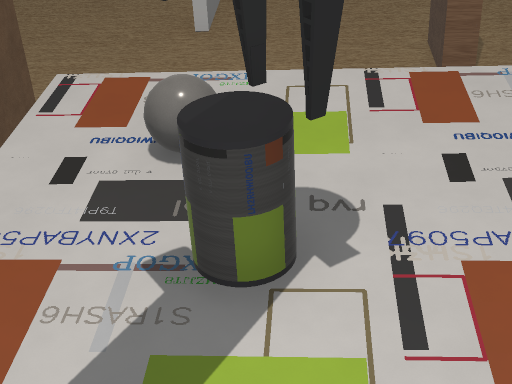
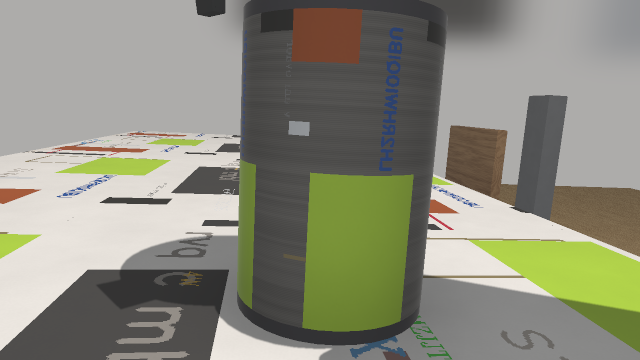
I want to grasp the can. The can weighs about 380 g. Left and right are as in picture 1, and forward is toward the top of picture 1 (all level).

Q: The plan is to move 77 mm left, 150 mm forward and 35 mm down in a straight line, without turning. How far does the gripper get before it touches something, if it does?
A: About 19 mm
